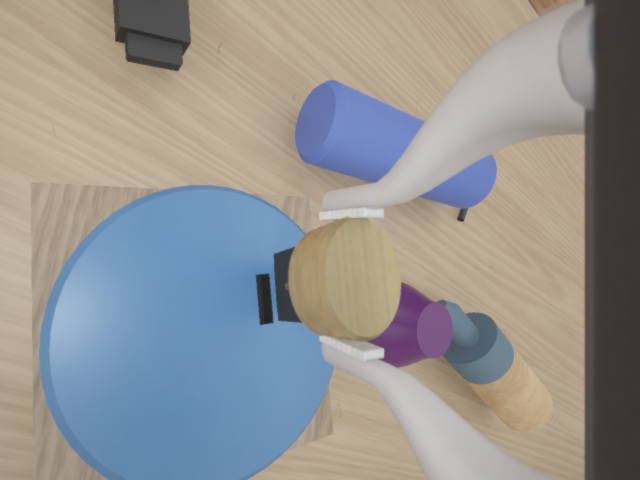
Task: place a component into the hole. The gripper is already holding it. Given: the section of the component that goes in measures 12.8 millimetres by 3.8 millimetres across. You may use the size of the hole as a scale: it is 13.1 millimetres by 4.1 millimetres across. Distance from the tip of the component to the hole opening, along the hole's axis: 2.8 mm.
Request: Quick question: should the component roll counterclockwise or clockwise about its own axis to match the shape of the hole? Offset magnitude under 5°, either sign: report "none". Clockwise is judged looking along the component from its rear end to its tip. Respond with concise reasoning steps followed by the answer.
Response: Across its tip, its midline runs from (280, 263) to (283, 310)
Matched to the hole, that would run from (279, 263) to (283, 310)
So it's rolled about 1° clockwise
So: none
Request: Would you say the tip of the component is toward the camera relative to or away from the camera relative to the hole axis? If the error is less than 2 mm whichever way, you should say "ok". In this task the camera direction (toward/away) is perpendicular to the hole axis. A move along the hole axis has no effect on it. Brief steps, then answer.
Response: Tip at (281, 287), hole at (264, 298)
Gap along the axis ≈ 2.8 mm
Pushed straight in, it lands at (276, 287)
Its miss has a component of 12.9 px away from the camera
Scale that way ≈ 3.37 px/mm
Offset = 12.9 / 3.37 = 3.8 mm
So: Away
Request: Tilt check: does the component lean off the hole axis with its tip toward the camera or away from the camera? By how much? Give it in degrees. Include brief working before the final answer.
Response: Tip at (281, 287)
30 mm back along its center line: (338, 279)
If it were straight, that would be at (354, 277)
The difference has a component of 15.4 px toward the camera
At about 3.97 px/mm, that's 15.4 / 3.97 = 3.9 mm
Its rear end leans asin(3.9 / 30) = 7° that way, so its tip points away from the camera
So: Away, 7°
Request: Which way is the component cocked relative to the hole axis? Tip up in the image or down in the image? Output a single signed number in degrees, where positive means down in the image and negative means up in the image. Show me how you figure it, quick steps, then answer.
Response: Tip at (281, 287)
30 mm back along its center line: (338, 279)
If it were straight, that would be at (354, 277)
The difference has a component of 0.5 px down in the image
At about 5.09 px/mm, that's 0.5 / 5.09 = 0.1 mm
Its rear end leans asin(0.1 / 30) = 0° that way
So: 0
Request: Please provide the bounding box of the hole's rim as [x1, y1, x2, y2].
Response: [255, 273, 273, 325]
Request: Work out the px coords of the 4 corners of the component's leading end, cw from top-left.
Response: (273, 264), (286, 263), (289, 309), (276, 311)
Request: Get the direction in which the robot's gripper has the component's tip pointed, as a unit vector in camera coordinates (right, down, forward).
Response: [-0.44, 0.16, 0.88]
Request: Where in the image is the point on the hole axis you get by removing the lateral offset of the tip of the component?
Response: (269, 298)
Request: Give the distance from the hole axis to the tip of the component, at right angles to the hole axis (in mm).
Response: 4.6 mm
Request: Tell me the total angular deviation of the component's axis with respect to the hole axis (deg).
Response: 7°
